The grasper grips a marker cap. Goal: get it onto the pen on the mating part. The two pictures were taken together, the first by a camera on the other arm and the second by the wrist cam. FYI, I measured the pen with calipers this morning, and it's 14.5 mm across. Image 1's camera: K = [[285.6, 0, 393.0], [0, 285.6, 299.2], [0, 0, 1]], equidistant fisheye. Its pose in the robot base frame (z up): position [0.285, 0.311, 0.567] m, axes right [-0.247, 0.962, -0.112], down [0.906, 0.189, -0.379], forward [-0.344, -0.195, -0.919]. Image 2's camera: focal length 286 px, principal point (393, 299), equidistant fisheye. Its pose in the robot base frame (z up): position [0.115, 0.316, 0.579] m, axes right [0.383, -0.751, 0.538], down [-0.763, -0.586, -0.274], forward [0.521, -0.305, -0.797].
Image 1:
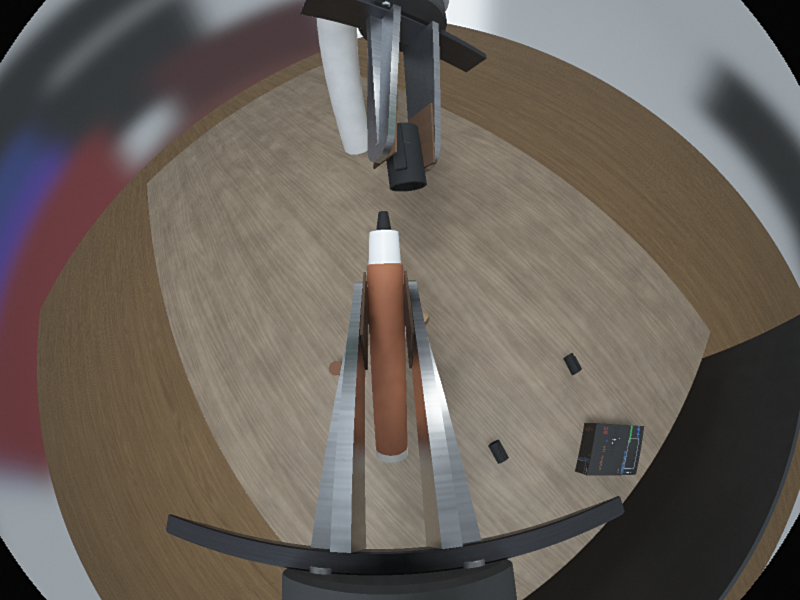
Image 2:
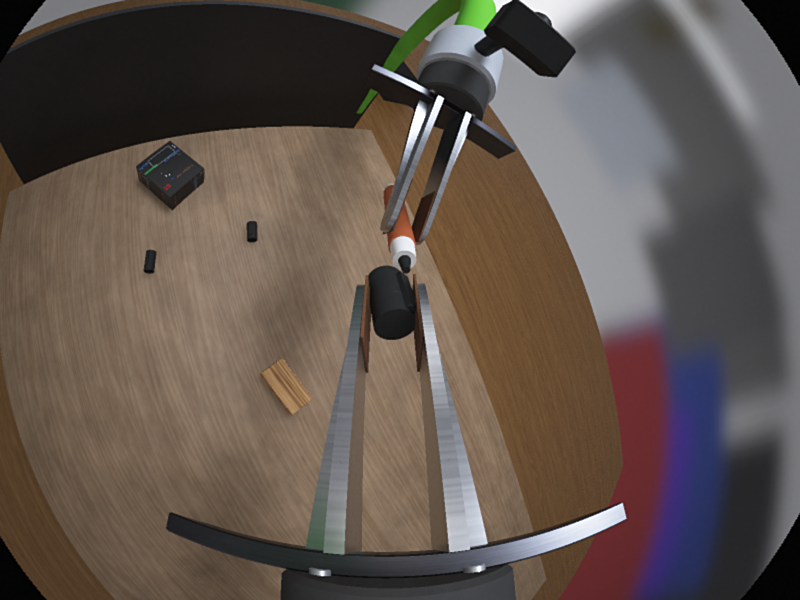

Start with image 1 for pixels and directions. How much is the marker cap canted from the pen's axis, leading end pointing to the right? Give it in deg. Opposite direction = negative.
4.9
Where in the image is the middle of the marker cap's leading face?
(408, 187)
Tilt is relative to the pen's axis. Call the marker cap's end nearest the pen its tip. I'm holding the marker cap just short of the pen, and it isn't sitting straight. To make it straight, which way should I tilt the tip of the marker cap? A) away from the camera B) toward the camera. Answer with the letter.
B
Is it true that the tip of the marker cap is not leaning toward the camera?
Yes
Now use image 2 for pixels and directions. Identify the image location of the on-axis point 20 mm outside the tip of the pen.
(410, 295)
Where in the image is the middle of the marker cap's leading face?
(384, 280)
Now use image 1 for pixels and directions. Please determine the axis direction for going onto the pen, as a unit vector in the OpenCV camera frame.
[0.03, 1.00, 0.08]
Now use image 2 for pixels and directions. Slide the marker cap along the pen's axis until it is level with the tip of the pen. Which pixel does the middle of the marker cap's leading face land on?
(383, 265)
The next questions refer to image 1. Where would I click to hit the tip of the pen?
(383, 212)
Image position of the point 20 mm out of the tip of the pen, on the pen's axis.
(382, 171)
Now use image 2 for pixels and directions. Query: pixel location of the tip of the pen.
(406, 270)
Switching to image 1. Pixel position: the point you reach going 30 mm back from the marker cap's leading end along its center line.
(400, 131)
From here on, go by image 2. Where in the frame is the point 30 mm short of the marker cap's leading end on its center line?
(395, 324)
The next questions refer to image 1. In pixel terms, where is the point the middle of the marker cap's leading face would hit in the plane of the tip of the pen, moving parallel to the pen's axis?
(409, 212)
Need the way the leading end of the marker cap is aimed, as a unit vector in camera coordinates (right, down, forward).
[0.12, 0.98, 0.13]
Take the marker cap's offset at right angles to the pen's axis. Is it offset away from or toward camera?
Away
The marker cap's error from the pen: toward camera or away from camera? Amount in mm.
Away from camera, 2.7 mm.
